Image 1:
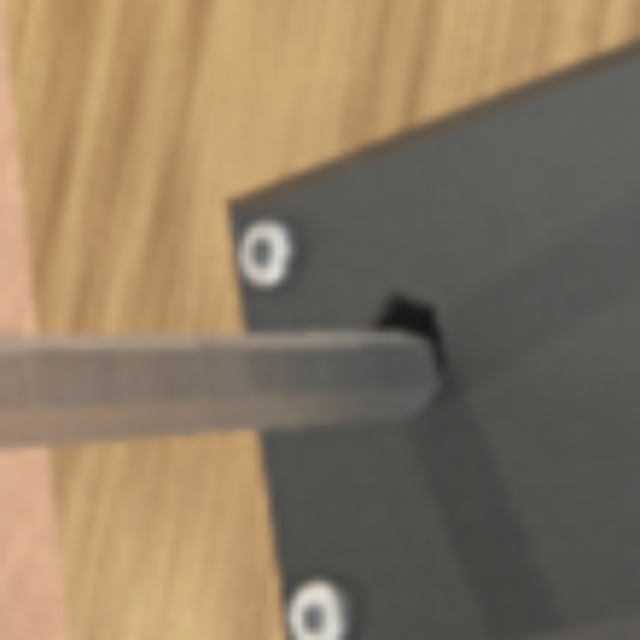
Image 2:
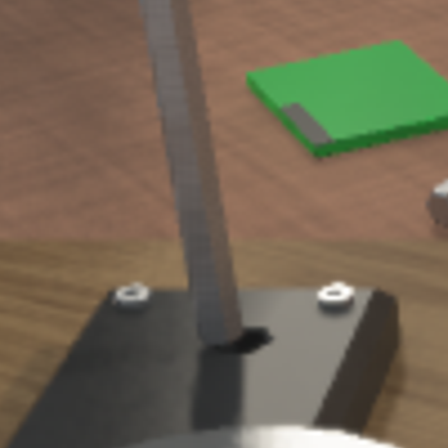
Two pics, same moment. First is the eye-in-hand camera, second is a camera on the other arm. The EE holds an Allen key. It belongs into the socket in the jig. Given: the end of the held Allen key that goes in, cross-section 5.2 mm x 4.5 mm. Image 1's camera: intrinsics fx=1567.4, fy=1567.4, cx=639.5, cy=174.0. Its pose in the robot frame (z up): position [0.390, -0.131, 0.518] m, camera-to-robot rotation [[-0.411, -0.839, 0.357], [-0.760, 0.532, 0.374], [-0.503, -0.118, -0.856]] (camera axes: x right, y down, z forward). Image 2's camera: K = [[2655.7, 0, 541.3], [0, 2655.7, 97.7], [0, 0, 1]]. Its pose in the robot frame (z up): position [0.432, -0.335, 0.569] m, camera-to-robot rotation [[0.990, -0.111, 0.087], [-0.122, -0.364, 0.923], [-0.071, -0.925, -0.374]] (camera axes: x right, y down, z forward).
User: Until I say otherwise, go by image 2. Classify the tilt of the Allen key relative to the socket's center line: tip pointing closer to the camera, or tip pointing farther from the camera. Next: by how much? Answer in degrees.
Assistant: closer, 0.6°
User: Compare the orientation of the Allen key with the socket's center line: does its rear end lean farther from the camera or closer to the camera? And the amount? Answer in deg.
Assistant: farther, 0.6°
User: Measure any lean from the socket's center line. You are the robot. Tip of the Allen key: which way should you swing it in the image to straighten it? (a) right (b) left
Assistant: b
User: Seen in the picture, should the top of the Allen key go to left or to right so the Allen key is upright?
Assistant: right
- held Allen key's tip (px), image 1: (409, 374)
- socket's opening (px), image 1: (401, 345)
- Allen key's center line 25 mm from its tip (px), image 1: (73, 389)
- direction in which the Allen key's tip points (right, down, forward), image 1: [0.50, 0.08, 0.86]
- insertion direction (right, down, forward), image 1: [0.50, 0.12, 0.86]
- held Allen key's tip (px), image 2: (221, 337)
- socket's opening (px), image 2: (242, 339)
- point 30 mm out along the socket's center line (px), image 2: (209, 79)
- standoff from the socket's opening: 0.8 mm
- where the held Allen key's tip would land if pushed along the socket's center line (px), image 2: (222, 343)
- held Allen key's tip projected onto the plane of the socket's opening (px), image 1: (418, 374)
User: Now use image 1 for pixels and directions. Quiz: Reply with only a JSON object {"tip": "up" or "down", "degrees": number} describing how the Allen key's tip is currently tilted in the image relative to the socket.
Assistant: {"tip": "up", "degrees": 2.0}
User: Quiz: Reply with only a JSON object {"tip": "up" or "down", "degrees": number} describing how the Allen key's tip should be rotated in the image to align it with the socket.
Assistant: {"tip": "down", "degrees": 2.0}
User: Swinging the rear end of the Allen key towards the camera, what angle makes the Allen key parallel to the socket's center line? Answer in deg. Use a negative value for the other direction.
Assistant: -0.6
